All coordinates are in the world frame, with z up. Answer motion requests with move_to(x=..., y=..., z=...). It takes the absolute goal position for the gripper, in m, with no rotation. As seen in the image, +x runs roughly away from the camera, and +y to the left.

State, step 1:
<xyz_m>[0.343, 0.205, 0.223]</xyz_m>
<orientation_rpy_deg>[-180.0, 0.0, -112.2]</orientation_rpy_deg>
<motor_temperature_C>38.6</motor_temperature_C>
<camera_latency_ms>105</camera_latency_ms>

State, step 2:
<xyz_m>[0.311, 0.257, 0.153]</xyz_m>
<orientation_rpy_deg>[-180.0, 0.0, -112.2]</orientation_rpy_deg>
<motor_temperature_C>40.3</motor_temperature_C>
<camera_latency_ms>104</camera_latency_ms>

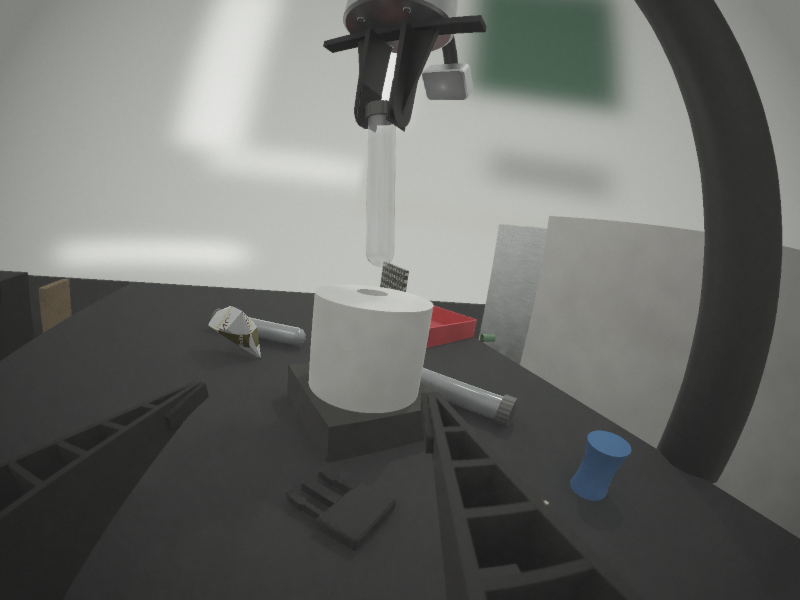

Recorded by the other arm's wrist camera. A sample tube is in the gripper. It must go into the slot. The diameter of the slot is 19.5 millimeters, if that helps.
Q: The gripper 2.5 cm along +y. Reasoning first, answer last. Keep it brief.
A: Now at [0.311, 0.257, 0.153]
Move by [0.000, 0.025, 0.000]
x: 0.311 + 0.000 = 0.311
y: 0.257 + 0.025 = 0.282
z: 0.153 + 0.000 = 0.153
So: move_to(x=0.311, y=0.282, z=0.153)

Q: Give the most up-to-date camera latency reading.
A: 104 ms
